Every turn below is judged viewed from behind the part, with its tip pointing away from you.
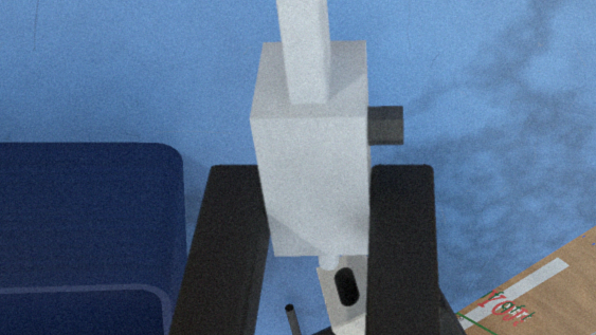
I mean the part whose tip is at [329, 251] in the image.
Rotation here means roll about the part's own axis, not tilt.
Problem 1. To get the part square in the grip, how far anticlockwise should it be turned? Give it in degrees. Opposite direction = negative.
-1.4
